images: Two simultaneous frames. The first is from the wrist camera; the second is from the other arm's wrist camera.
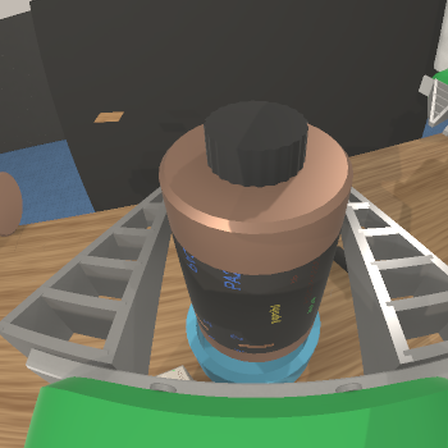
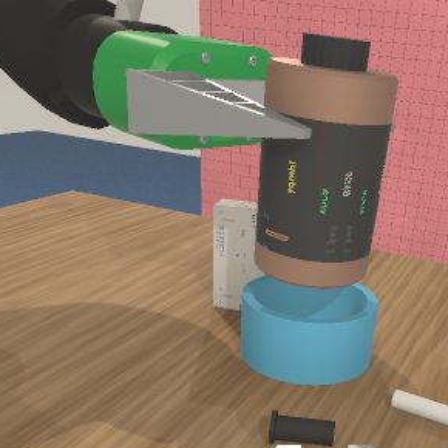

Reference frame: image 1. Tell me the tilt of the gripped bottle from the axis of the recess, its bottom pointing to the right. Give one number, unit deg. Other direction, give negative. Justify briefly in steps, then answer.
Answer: Bottom at (256, 310)
50 mm back along its center line: (256, 253)
If it were straight, that would be at (255, 257)
The difference has a component of 0.6 px to the right
At about 2.45 px/mm, that's 0.6 / 2.45 = 0.2 mm
Its back end leans asin(0.2 / 50) = 0° that way
Final answer: 0
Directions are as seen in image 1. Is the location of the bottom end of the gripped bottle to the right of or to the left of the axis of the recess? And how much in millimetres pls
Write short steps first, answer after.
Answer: Bottom at (256, 310), recess at (253, 321)
Gap along the axis ≈ 16.6 mm
Pushed straight in, it lands at (256, 322)
Its miss has a component of 3.0 px to the right
Scale that way ≈ 1.77 px/mm
Offset = 3.0 / 1.77 = 1.7 mm
Final answer: Right, 1.7 mm
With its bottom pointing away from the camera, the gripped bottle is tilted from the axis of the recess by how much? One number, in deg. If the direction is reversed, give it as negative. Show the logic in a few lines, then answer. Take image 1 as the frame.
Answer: Bottom at (256, 310)
50 mm back along its center line: (256, 253)
If it were straight, that would be at (255, 257)
The difference has a component of 4.0 px further from the camera
At about 1.95 px/mm, that's 4.0 / 1.95 = 2.1 mm
Its back end leans asin(2.1 / 50) = 2° that way, so its bottom points nearer to the camera
Final answer: -2
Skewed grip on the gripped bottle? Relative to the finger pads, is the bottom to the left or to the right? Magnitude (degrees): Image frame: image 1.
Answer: 0 degrees
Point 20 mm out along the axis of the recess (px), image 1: (252, 306)
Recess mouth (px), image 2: (310, 295)
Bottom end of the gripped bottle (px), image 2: (310, 267)
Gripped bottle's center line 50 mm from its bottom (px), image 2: (321, 173)
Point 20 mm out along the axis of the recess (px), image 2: (313, 261)
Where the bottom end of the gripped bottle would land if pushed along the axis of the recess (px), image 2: (308, 295)
